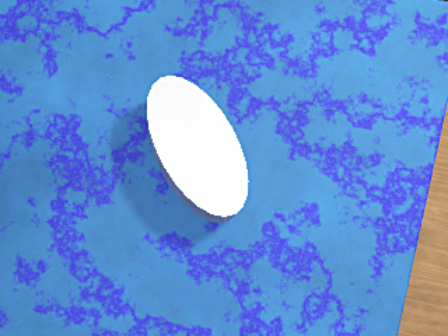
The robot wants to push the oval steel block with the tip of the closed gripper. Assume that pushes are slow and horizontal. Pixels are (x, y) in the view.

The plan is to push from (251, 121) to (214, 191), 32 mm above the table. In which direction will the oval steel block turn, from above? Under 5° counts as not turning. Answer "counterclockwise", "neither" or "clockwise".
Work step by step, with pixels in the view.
In the view, it goes mostly down.
The center of mass is at (196, 152).
The push's line passes right of the center of mass.
Pushing down, right of the center of mass, turns it clockwise.
Answer: clockwise
